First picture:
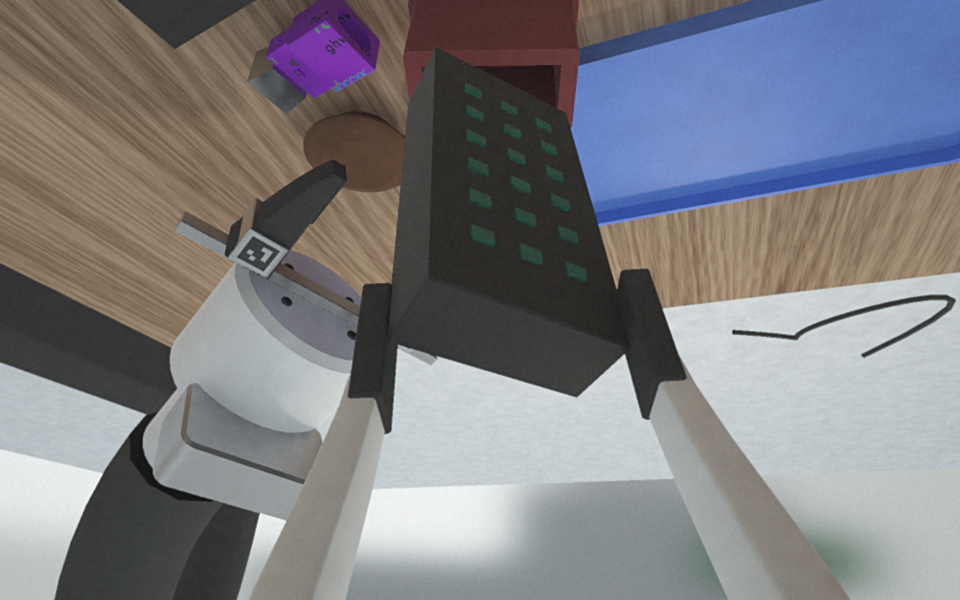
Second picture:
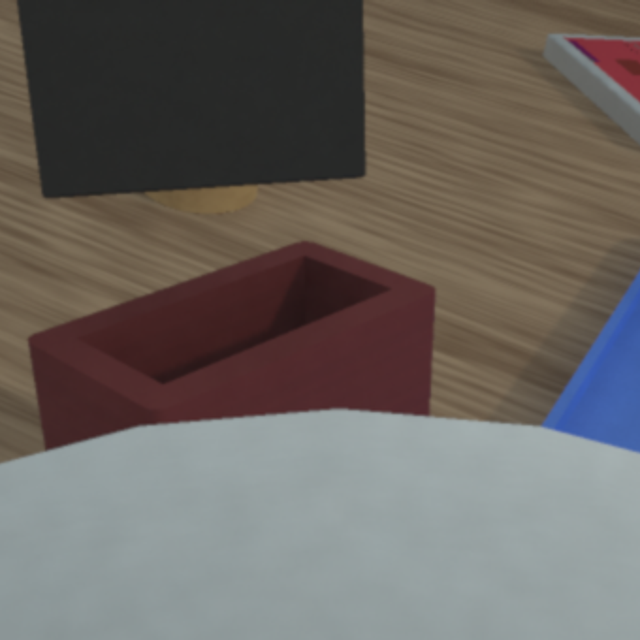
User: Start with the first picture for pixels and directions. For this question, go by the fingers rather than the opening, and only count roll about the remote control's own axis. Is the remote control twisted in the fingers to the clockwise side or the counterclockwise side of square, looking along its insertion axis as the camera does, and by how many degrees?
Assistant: the clockwise side, 30 degrees

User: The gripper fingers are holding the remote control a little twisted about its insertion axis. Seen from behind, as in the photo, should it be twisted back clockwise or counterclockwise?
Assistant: Counterclockwise

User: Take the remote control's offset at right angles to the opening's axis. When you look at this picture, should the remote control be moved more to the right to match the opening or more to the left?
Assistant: right

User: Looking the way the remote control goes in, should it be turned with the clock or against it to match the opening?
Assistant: Against it

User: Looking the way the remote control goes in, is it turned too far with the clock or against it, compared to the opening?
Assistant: With it

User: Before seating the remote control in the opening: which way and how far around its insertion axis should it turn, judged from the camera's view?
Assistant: counterclockwise 30°

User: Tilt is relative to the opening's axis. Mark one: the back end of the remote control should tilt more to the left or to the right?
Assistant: left

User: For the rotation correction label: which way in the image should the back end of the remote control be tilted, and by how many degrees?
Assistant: Left, 4°

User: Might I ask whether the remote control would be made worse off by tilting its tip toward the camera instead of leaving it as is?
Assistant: No

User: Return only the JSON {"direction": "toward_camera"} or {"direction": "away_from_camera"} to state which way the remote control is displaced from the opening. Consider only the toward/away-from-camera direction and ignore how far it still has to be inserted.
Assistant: {"direction": "toward_camera"}

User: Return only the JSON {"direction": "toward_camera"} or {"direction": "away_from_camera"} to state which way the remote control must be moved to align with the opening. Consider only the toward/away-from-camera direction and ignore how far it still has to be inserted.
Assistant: {"direction": "away_from_camera"}
